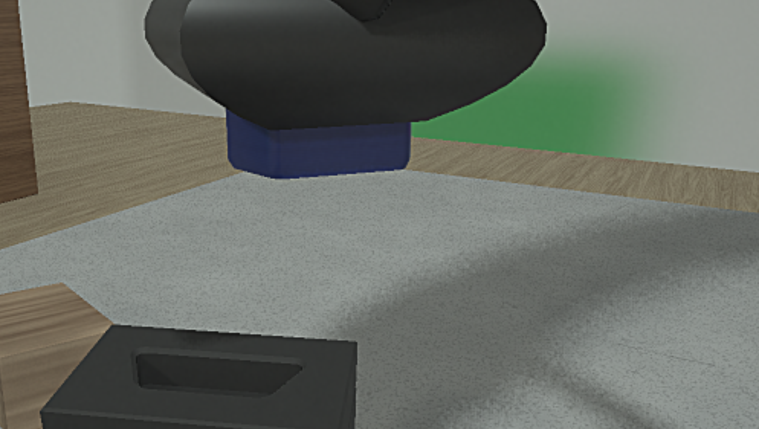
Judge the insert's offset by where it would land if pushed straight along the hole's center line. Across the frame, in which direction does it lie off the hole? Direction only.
right
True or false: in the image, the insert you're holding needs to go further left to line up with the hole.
True
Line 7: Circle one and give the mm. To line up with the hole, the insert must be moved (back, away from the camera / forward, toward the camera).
Back, away from the camera, 2 mm
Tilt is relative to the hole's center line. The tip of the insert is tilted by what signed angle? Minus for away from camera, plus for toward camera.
+4°
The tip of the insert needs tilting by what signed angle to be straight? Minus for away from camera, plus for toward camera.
-4°
